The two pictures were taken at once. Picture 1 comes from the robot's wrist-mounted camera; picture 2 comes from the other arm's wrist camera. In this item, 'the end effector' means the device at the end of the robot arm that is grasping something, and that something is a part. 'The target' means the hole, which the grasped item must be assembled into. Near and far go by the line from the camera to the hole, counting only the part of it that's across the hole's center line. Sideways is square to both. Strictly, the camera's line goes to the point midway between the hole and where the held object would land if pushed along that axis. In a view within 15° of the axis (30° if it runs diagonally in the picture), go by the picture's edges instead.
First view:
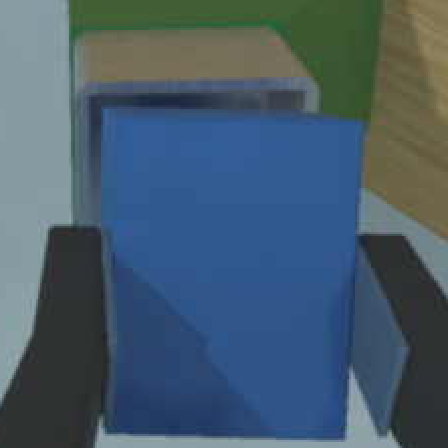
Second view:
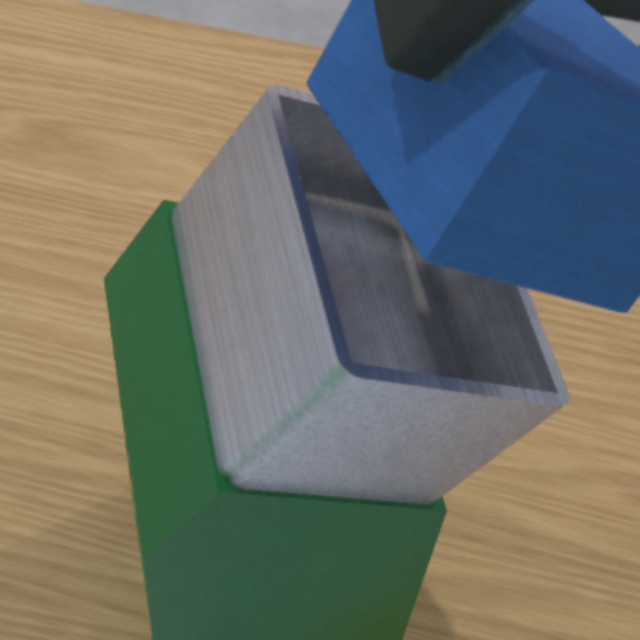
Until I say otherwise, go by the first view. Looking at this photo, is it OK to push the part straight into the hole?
Not yet. Swing the part's rear end 6 degrees to the left and 17 degrees further from the camera, pivoting on its leading end. Turn it 3 degrees anticlockwise, as seen from its rear end. Then push it straight in.
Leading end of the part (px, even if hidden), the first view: x=200, y=244
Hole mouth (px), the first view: x=192, y=219
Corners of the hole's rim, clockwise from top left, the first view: x=88, y=94, x=306, y=89, x=287, y=331, x=91, y=334
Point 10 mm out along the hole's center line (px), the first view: x=199, y=242
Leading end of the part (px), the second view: x=454, y=194
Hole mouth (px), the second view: x=413, y=238
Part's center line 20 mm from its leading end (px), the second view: x=520, y=91
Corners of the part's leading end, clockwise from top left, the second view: x=308, y=88, x=476, y=142, x=618, y=312, x=425, y=261
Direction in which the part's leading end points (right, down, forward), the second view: [-0.42, 0.80, 0.42]
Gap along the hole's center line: 11.8 mm
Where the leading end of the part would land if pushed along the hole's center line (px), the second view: x=412, y=235
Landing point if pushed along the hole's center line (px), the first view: x=192, y=216
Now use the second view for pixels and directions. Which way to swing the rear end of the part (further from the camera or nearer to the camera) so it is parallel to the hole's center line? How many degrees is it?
13 degrees nearer
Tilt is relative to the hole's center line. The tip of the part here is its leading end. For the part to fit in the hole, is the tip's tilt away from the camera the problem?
No
